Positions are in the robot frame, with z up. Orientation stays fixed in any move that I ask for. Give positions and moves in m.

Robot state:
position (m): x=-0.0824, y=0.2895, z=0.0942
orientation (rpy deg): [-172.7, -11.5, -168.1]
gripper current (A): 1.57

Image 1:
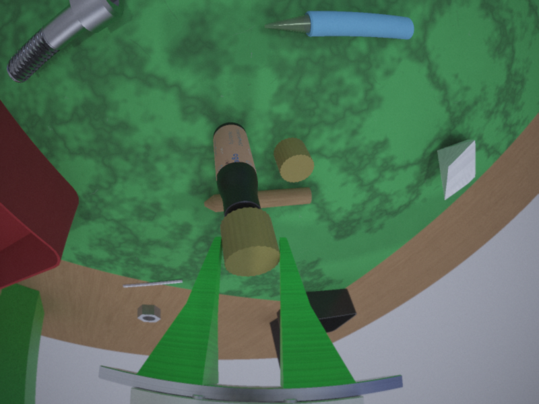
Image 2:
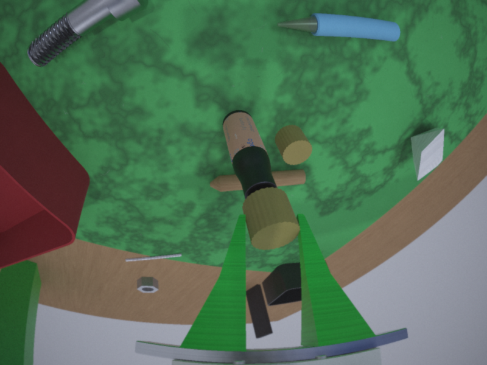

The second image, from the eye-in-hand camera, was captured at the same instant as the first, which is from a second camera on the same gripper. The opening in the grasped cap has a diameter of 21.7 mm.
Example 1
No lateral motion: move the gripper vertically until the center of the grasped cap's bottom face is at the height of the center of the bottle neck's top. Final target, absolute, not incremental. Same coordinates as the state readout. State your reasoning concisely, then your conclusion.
Now at x=-0.0824, y=0.2895, z=0.0942
Move by x=0.0000, y=0.0000, z=-0.0064
x: -0.0824 + 0.0000 = -0.0824
y: 0.2895 + 0.0000 = 0.2895
z: 0.0942 - 0.0064 = 0.0878
Final answer: x=-0.0824, y=0.2895, z=0.0878
